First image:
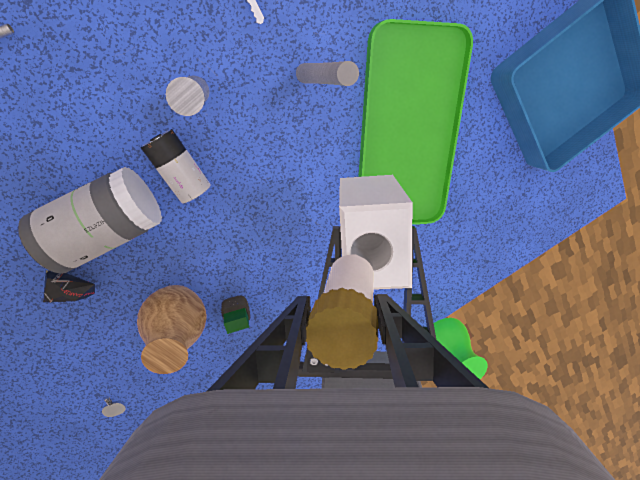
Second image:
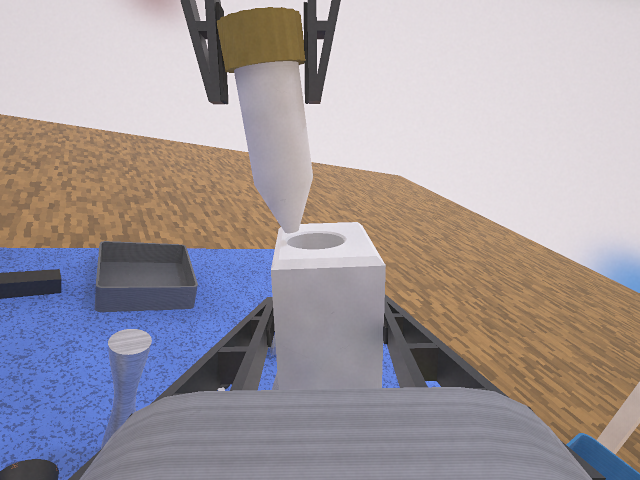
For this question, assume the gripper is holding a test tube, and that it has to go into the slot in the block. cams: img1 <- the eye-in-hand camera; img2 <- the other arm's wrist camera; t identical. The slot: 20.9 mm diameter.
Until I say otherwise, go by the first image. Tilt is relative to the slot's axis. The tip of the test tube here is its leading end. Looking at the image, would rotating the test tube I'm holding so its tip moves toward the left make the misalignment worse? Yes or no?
No
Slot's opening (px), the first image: (371, 252)
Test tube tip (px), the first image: (354, 258)
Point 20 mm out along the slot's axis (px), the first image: (374, 269)
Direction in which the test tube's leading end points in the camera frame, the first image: [0.15, -0.36, 0.92]
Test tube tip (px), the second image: (291, 231)
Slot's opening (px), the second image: (315, 239)
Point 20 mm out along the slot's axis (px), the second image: (314, 184)
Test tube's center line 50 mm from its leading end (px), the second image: (268, 80)
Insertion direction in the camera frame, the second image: [0.02, 0.95, 0.30]
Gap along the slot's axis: 3.9 mm
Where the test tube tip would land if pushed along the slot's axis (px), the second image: (292, 241)
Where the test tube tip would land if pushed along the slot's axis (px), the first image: (354, 256)

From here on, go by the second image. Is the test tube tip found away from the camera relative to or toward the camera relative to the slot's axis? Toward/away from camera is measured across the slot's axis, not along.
Toward

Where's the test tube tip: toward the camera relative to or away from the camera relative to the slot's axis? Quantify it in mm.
Toward, 1.3 mm
